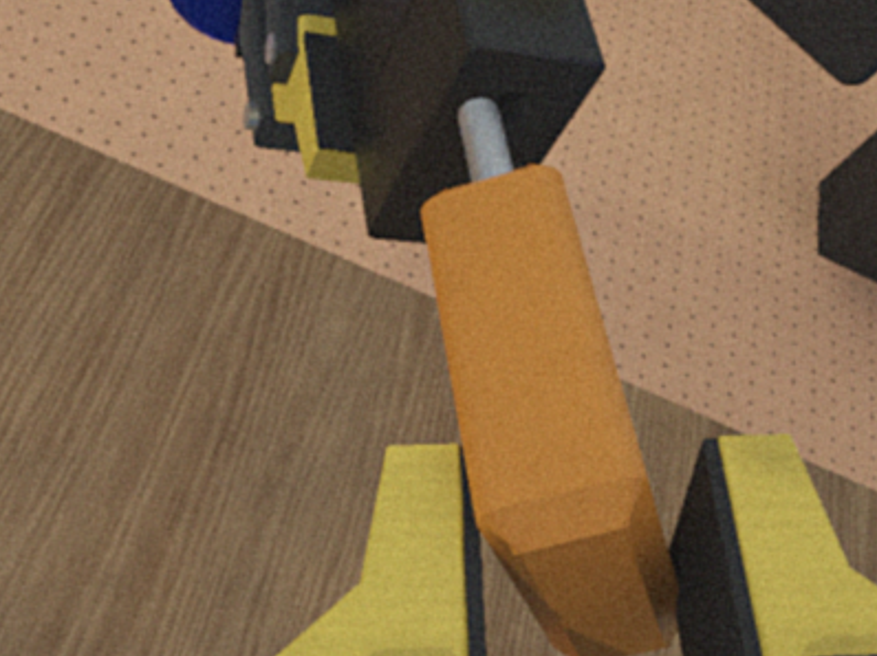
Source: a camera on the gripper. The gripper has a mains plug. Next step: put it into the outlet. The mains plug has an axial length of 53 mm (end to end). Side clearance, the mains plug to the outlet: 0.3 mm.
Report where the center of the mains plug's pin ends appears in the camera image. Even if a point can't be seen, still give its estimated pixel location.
(496, 165)
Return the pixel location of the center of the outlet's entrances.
(478, 159)
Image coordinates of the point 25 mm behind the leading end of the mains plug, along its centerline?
(539, 345)
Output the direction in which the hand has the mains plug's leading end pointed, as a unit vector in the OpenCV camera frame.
[-0.14, -0.80, 0.59]
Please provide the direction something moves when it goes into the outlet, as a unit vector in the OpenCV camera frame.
[-0.16, -0.84, 0.52]
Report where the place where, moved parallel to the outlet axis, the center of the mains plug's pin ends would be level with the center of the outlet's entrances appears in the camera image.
(490, 140)
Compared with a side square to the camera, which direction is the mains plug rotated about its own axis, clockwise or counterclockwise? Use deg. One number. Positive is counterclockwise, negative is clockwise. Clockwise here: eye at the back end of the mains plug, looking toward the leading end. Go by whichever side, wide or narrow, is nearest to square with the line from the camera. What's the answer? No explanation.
+4
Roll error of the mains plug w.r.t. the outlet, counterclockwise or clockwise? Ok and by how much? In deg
36 degrees counterclockwise
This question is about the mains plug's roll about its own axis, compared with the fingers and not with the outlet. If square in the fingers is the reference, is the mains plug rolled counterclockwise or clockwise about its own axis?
counterclockwise
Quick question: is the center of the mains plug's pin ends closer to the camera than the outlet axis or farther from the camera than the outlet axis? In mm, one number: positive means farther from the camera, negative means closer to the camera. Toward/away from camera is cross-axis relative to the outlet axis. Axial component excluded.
-3.1
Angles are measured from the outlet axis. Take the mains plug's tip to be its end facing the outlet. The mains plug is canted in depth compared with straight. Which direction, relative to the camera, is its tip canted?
Away from the camera
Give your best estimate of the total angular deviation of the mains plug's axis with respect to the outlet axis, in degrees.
5
